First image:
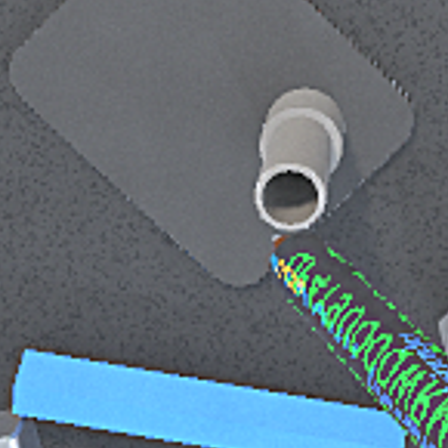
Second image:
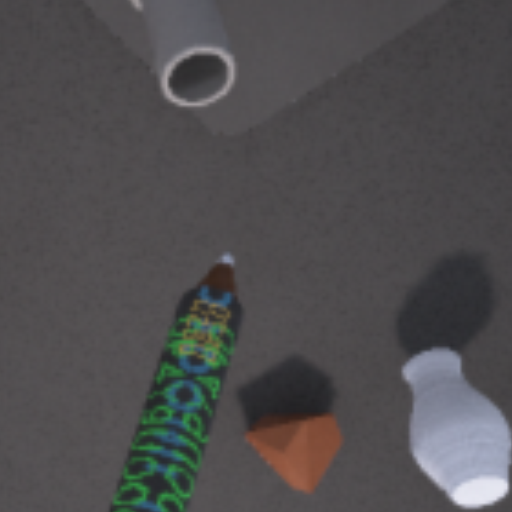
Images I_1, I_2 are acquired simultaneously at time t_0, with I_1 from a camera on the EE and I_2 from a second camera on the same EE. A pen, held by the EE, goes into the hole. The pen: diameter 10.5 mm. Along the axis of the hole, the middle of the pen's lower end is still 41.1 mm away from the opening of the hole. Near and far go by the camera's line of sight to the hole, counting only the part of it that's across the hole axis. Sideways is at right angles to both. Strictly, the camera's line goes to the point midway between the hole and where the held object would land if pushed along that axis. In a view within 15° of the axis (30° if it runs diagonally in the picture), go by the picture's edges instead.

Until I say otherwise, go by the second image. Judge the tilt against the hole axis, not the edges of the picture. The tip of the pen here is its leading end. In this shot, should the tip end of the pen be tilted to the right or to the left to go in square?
It should be tilted to the left.
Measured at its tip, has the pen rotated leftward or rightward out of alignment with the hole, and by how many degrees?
Rightward, 21°
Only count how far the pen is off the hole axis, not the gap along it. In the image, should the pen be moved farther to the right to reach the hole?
Yes
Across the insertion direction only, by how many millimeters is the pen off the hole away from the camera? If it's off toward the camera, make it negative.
+6.1 mm
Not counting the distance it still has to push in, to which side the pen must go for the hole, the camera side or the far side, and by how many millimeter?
To the camera side, 6.1 mm.
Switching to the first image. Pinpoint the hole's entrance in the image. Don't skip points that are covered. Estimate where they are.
[290, 197]
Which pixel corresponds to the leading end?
[275, 239]
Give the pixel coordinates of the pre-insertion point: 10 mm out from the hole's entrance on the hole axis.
[286, 215]
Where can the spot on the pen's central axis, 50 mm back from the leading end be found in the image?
[385, 351]
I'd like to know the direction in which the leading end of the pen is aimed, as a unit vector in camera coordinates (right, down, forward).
[-0.37, -0.17, 0.92]
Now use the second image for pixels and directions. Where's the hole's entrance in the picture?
[198, 77]
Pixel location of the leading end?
[227, 255]
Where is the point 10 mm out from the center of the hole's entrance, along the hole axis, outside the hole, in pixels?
[207, 110]
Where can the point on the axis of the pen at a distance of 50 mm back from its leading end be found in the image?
[157, 481]
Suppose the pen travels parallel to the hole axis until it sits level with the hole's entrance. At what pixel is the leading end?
[188, 107]
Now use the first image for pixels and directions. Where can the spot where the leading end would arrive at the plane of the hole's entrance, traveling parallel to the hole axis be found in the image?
[292, 164]
